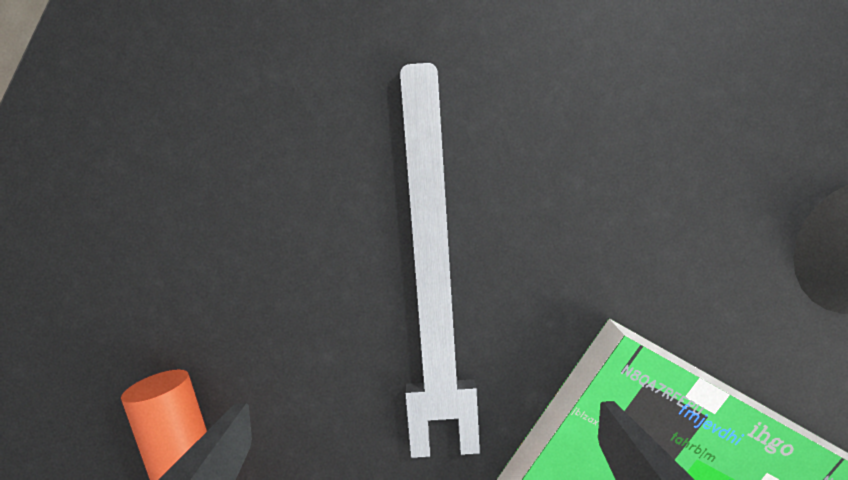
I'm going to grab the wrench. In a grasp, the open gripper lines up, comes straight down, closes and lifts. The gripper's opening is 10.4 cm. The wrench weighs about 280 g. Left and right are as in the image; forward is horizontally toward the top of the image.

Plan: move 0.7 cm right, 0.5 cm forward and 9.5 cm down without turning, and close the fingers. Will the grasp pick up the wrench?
No.
